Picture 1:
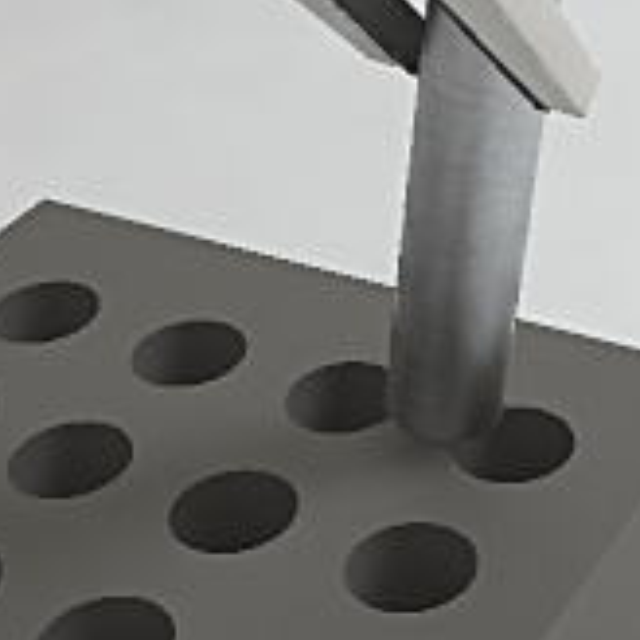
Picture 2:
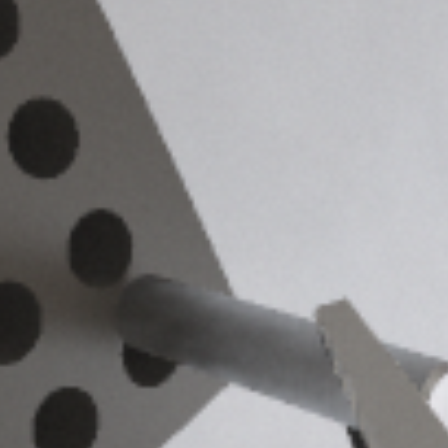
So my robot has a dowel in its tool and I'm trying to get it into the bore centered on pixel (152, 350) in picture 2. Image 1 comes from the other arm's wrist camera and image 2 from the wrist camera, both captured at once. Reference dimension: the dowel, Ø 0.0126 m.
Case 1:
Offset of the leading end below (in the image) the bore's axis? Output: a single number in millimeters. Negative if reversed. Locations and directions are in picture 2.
-6
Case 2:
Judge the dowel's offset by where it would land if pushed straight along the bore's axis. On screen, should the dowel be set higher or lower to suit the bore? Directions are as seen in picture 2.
lower
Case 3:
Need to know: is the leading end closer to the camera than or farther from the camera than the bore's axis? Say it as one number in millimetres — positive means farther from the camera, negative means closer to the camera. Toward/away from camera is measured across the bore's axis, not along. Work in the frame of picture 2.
-6
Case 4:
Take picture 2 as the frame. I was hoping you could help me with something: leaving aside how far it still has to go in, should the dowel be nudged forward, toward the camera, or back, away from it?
back
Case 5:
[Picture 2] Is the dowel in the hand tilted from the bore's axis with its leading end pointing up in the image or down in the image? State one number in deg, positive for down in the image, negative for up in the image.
-7
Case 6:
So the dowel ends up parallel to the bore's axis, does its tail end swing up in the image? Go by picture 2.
yes
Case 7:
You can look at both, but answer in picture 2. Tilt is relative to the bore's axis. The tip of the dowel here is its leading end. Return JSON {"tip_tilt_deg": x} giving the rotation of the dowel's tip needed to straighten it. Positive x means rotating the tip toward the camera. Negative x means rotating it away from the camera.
{"tip_tilt_deg": -8}
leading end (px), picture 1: (442, 410)
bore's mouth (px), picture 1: (512, 444)
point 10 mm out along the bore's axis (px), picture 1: (507, 364)
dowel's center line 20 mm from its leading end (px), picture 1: (461, 256)
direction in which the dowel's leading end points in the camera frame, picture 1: [-0.13, 0.86, 0.48]
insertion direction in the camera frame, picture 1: [0.04, 0.90, 0.43]
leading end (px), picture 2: (139, 309)
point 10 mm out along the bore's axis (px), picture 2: (191, 358)
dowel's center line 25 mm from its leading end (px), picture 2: (256, 347)
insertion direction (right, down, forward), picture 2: [-0.61, -0.17, 0.77]
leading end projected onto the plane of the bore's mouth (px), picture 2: (133, 308)
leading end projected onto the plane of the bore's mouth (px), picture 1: (443, 422)
